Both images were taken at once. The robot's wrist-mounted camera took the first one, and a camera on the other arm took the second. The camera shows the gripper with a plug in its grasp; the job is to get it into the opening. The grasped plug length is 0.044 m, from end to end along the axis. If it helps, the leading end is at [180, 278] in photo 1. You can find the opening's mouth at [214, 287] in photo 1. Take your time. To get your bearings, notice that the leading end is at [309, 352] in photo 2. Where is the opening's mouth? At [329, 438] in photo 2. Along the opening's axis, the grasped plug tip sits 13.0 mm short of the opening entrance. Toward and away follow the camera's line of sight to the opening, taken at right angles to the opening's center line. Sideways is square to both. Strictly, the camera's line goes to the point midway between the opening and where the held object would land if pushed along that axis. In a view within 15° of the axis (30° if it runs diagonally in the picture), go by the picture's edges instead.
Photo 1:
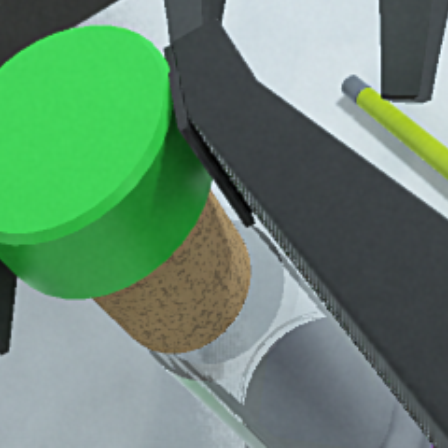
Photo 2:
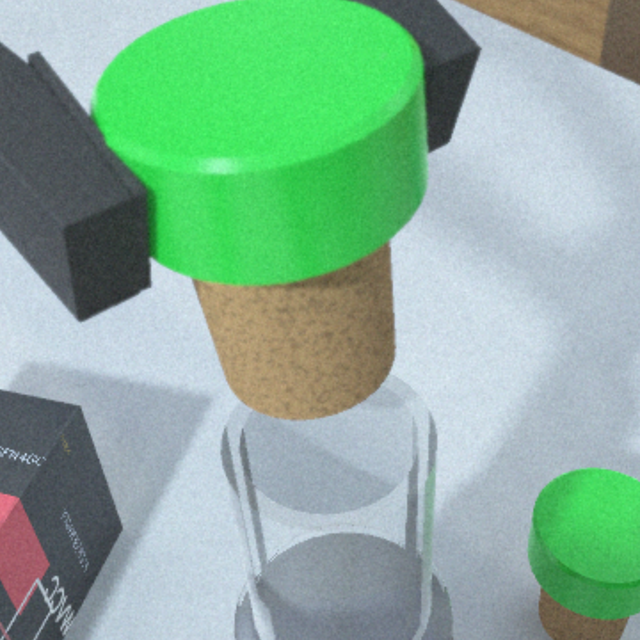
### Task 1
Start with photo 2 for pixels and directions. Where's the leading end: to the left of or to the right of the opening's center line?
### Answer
left
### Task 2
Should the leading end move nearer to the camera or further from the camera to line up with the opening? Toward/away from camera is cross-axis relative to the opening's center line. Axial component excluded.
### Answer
nearer
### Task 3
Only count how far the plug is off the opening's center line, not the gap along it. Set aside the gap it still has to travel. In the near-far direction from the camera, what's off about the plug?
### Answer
It's too far from the camera.
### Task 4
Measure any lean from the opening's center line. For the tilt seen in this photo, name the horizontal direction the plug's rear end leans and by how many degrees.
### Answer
Left, 4°
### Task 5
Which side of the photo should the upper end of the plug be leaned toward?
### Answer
The right.
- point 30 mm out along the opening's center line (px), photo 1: [129, 195]
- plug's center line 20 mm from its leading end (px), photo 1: [127, 212]
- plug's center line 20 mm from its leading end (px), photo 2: [287, 240]
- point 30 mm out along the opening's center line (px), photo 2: [316, 279]
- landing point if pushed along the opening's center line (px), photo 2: [315, 414]
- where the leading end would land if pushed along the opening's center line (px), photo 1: [216, 316]
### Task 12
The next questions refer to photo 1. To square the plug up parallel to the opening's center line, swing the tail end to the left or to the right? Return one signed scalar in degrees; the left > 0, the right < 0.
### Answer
3
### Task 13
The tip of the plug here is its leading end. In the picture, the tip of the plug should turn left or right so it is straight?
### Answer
right
